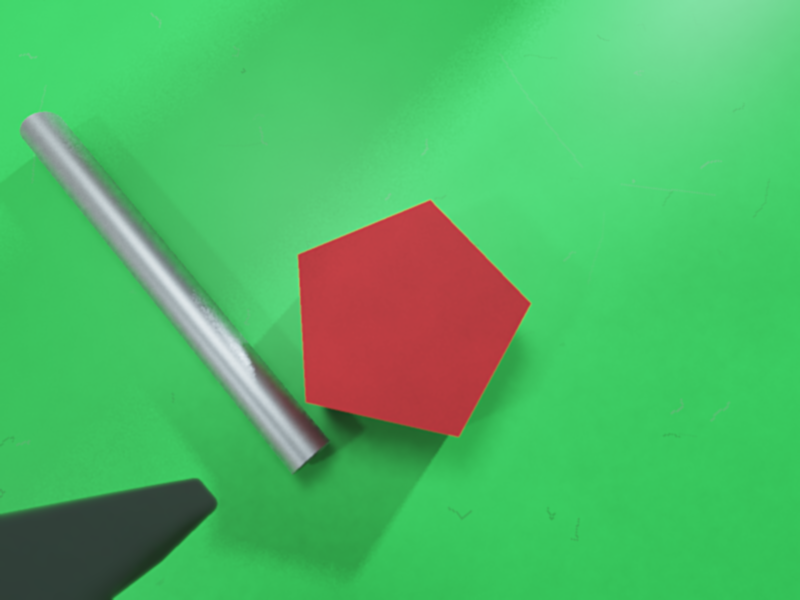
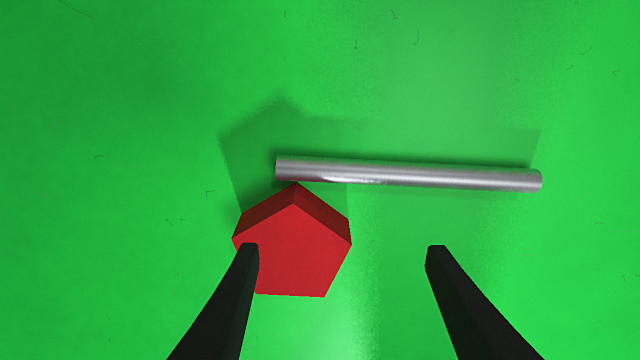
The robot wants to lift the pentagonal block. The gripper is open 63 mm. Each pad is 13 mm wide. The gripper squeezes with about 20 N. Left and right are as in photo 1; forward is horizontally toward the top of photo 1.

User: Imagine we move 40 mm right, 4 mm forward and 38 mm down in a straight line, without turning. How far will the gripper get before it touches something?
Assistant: All the way
